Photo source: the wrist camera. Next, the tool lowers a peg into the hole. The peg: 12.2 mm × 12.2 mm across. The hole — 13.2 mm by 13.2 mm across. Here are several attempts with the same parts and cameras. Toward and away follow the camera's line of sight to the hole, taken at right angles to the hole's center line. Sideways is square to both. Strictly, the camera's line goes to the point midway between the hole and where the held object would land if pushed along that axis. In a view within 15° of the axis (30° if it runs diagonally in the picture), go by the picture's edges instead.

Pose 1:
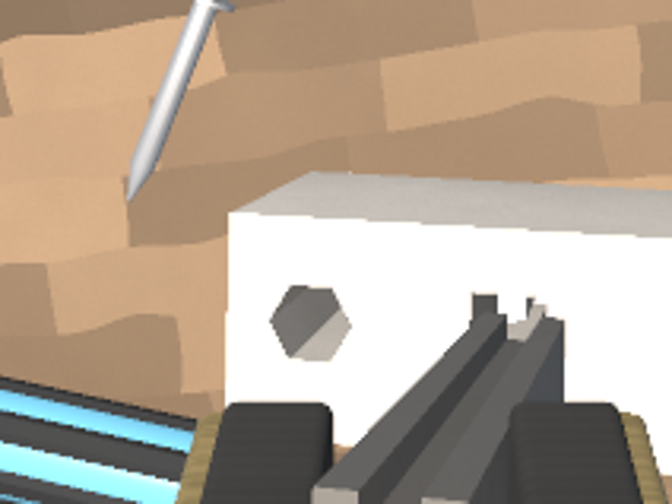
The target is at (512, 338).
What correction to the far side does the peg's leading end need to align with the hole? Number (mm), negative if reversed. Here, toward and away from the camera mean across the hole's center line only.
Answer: -0.4
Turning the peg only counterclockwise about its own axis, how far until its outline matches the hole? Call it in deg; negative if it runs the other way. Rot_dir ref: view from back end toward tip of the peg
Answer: 0

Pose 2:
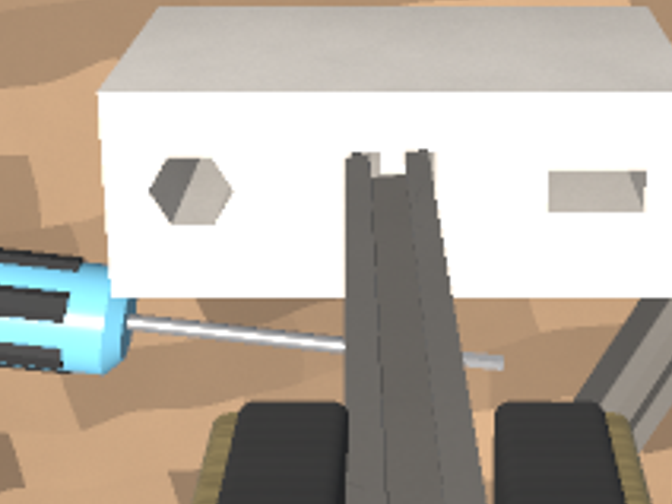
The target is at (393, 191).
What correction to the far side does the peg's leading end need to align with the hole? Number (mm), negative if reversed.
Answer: 5.0
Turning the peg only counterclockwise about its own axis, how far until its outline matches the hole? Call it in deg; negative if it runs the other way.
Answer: -4

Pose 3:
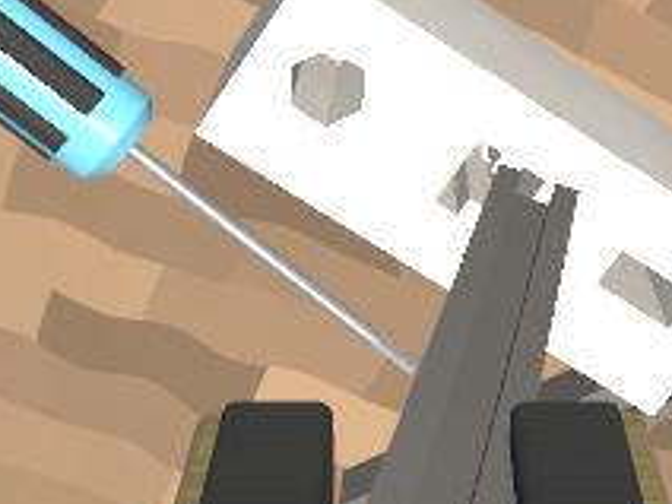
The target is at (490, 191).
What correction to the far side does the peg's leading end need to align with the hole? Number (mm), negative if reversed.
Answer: 4.9
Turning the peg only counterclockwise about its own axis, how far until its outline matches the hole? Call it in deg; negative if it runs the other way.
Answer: -18

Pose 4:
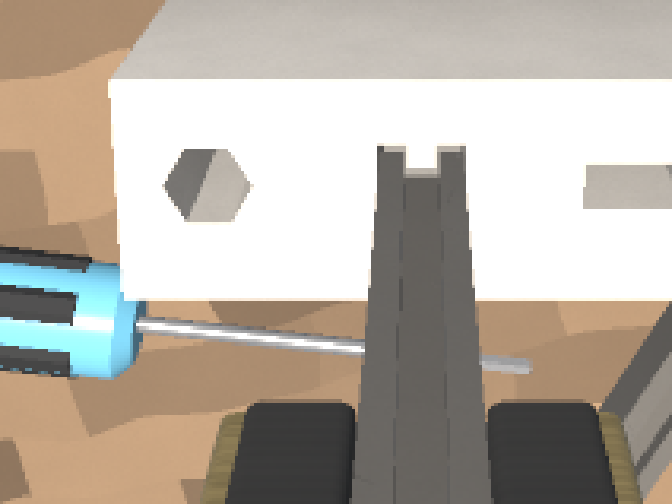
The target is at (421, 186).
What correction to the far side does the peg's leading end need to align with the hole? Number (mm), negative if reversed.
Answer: 0.0
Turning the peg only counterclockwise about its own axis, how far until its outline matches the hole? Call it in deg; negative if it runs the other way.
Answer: 0

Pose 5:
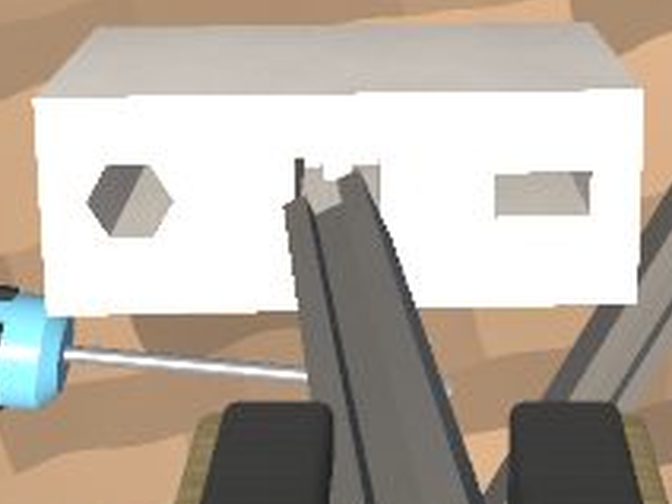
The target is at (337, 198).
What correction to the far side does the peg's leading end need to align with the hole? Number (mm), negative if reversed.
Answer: -0.2
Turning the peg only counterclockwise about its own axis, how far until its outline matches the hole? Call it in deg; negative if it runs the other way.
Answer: -24

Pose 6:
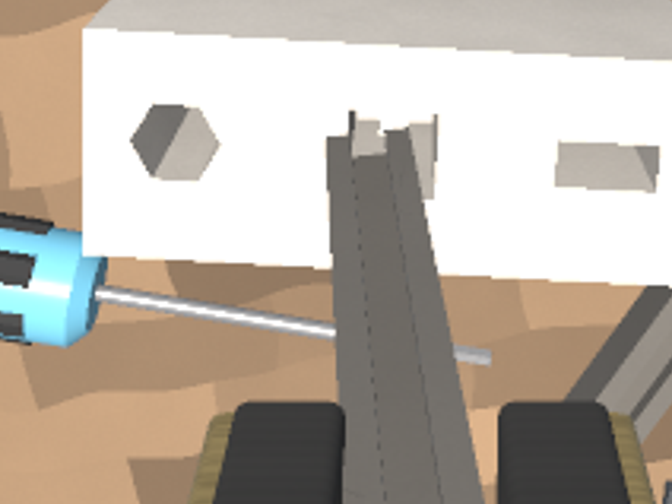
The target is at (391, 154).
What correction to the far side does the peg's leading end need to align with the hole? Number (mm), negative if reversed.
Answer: -2.0
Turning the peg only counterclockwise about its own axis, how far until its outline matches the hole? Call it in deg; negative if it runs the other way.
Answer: -9

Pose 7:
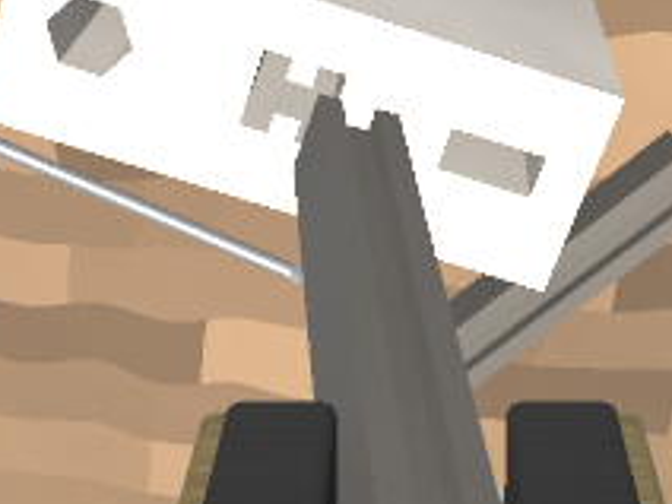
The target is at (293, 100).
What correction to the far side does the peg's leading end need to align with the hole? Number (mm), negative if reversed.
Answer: 0.0
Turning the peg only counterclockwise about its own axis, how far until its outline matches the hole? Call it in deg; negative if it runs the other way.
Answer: 1

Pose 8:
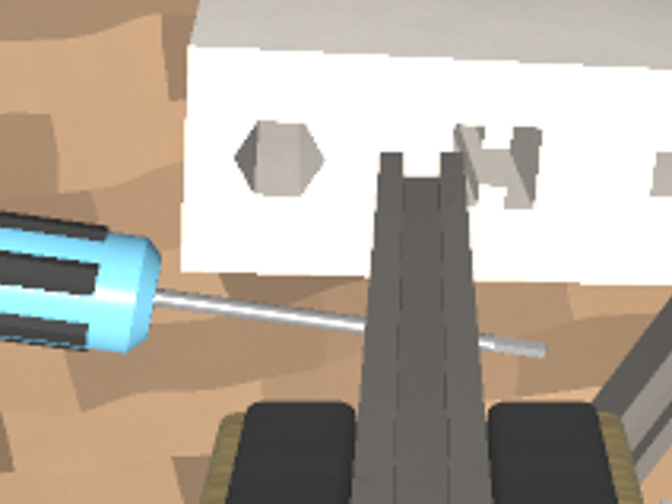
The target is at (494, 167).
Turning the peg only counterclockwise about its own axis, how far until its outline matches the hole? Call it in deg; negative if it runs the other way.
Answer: -5
